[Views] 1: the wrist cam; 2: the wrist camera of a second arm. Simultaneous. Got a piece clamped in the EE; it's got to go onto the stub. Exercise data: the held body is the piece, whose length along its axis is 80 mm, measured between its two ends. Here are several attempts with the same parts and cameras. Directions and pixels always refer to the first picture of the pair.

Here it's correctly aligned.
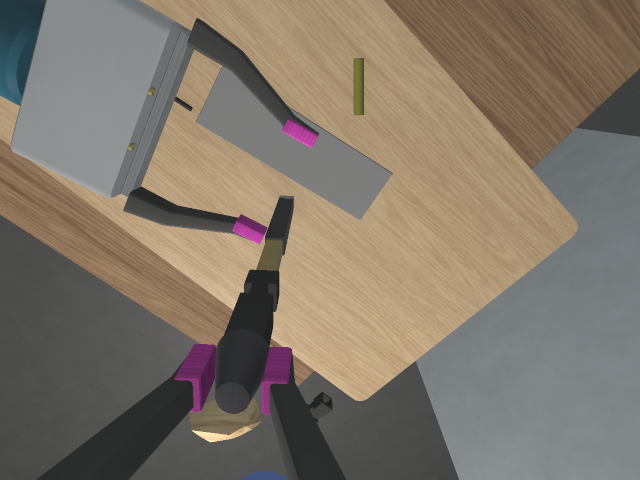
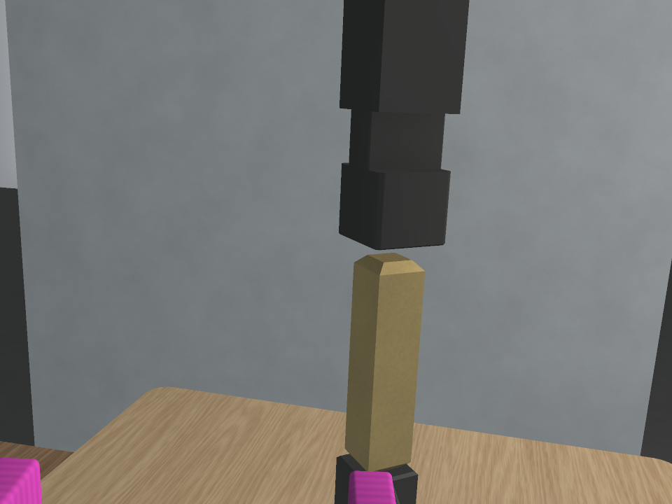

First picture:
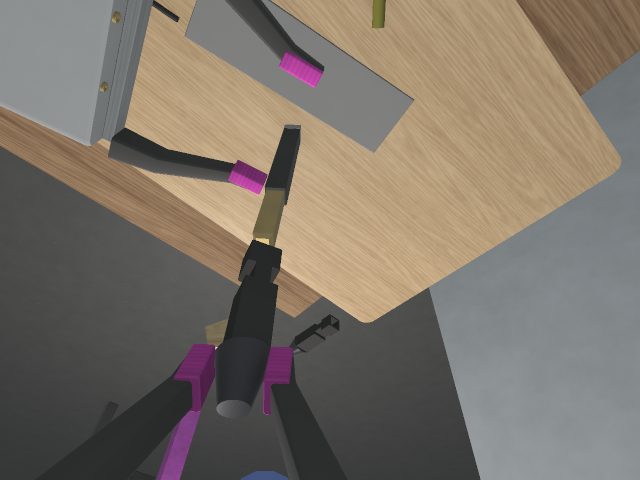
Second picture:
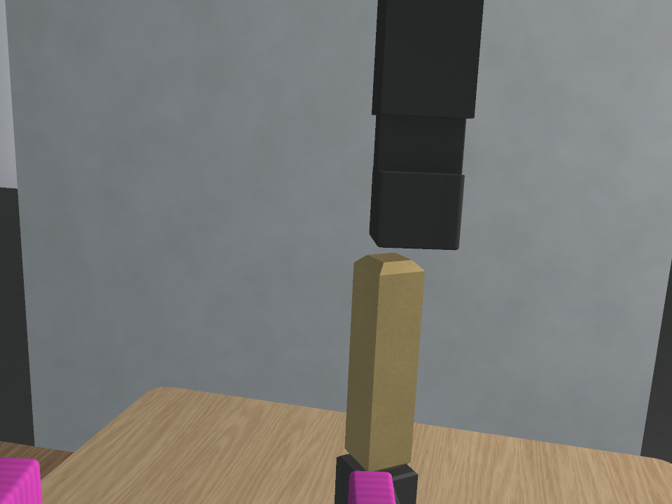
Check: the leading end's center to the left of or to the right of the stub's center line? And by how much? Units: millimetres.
1 mm right
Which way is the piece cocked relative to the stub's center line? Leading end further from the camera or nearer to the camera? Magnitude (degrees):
0.9° nearer
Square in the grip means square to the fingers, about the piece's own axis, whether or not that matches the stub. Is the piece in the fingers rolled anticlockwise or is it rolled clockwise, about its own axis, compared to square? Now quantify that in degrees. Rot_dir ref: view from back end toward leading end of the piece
23.2° clockwise
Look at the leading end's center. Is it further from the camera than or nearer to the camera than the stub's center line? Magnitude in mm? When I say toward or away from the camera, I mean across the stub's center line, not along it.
5 mm further
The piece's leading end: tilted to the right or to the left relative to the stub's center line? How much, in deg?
2.9° left
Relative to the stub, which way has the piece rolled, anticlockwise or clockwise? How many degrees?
23.6° clockwise
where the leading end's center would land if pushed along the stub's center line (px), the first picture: x=263, y=251

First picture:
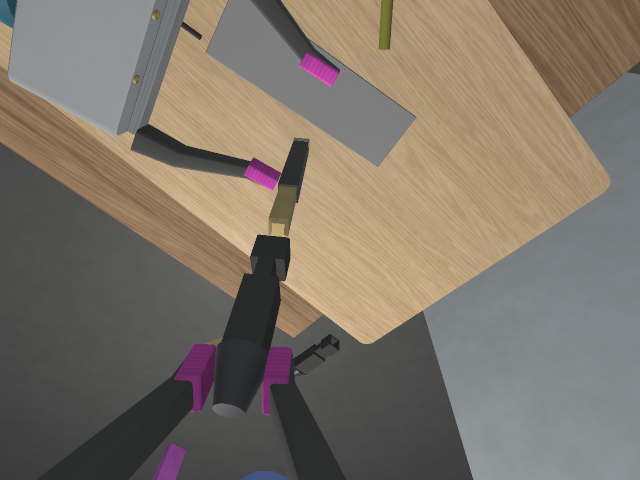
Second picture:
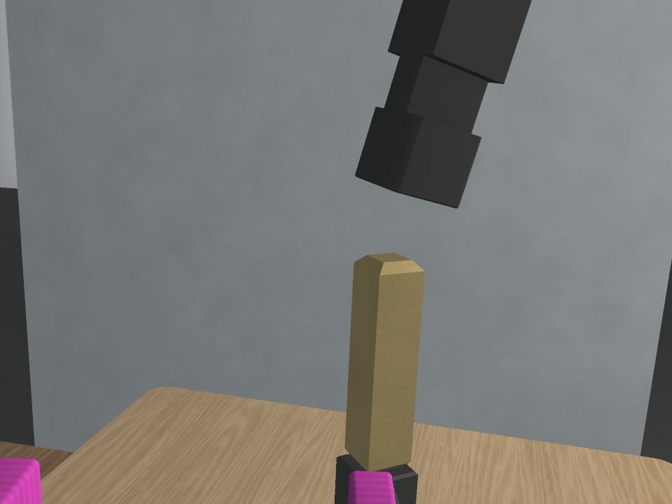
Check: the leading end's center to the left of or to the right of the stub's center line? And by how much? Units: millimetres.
1 mm right
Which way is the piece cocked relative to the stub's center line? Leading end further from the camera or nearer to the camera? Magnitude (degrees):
14.8° nearer
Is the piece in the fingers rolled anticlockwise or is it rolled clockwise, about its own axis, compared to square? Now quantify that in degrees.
1.2° anticlockwise
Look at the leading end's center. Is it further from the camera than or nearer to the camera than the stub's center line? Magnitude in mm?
3 mm further
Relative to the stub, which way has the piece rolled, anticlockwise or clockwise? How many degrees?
1.5° anticlockwise
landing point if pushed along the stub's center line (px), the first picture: x=278, y=233

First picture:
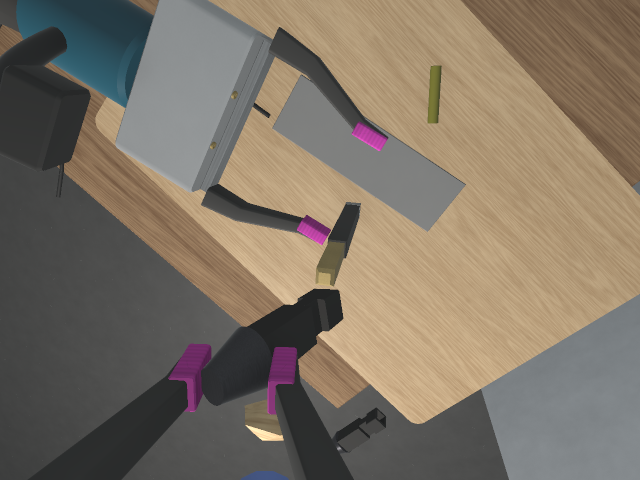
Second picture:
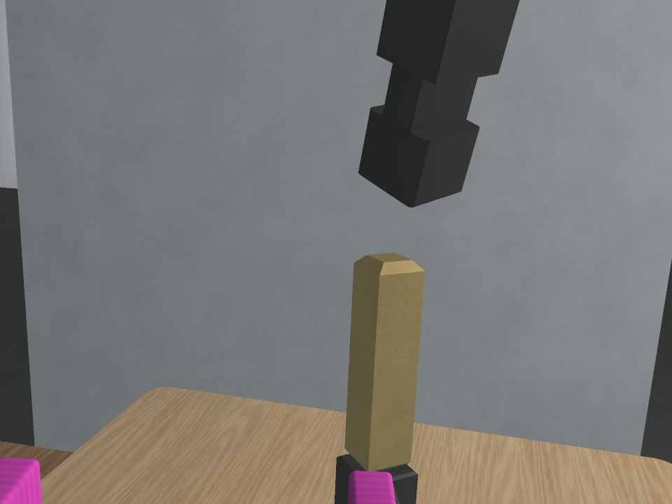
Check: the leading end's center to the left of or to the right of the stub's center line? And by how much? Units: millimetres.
7 mm right
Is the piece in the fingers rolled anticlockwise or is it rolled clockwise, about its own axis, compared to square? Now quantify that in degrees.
13.5° anticlockwise
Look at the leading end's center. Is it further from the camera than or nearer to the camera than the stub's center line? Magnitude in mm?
5 mm further
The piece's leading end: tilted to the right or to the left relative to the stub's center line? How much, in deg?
21.1° right
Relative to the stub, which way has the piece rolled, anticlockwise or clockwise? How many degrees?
15.2° anticlockwise
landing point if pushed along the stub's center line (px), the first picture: x=332, y=291

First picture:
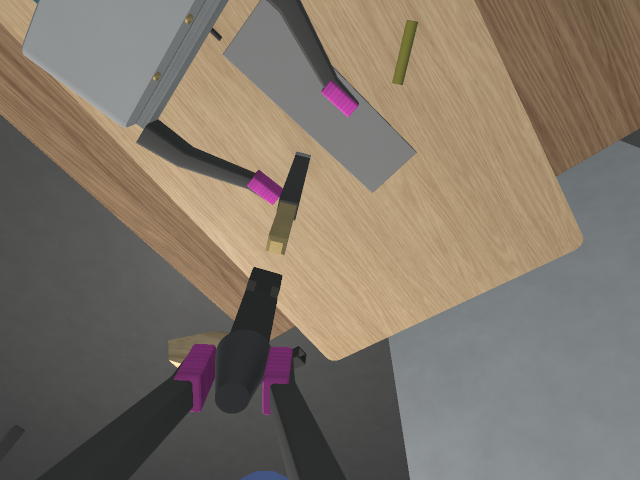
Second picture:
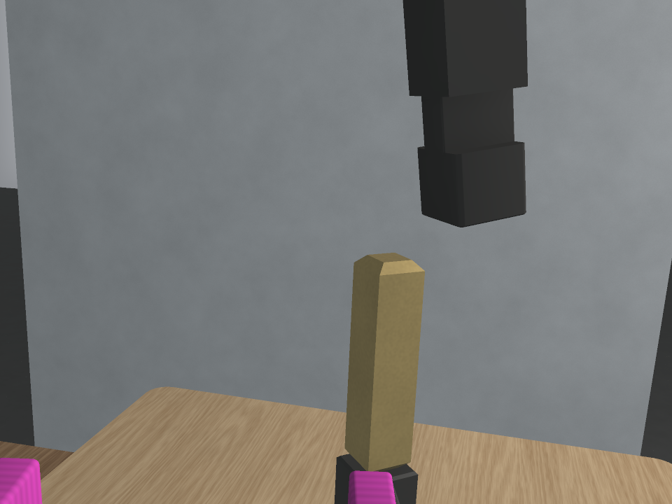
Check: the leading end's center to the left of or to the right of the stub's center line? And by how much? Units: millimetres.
0 mm
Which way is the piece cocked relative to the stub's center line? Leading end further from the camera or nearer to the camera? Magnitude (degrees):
8.5° further
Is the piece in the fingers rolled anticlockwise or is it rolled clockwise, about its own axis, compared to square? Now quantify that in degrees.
15.4° clockwise
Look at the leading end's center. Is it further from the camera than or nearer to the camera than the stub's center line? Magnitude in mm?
19 mm further
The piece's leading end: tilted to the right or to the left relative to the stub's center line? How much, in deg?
0.7° left
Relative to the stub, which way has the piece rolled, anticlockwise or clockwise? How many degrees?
4.4° clockwise
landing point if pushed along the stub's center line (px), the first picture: x=267, y=274

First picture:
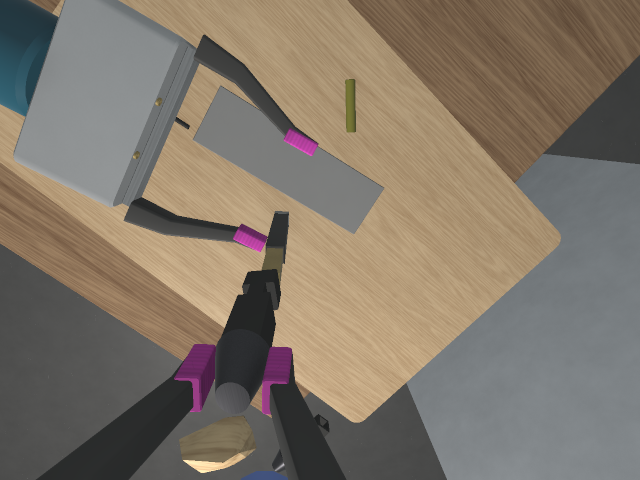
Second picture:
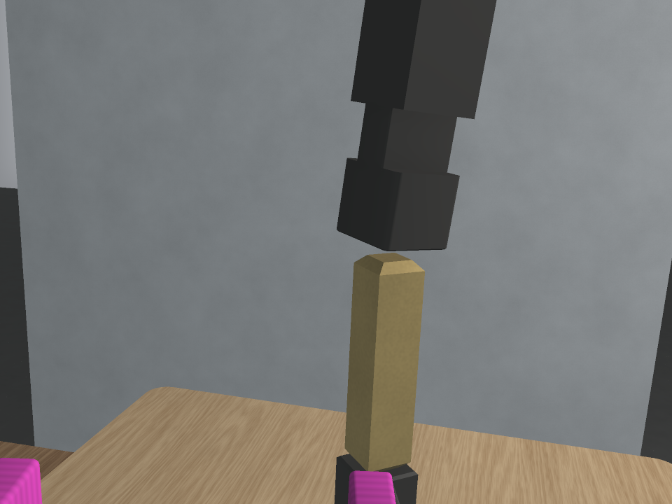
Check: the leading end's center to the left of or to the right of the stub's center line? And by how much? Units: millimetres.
3 mm left
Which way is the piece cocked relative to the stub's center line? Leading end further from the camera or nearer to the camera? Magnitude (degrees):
5.5° nearer
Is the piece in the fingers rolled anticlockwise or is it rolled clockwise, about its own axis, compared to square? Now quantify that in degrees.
8.7° anticlockwise
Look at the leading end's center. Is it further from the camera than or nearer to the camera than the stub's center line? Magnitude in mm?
1 mm nearer
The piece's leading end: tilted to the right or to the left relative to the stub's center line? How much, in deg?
1.7° right
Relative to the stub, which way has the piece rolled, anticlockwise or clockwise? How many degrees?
8.7° anticlockwise
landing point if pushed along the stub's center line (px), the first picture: x=265, y=280
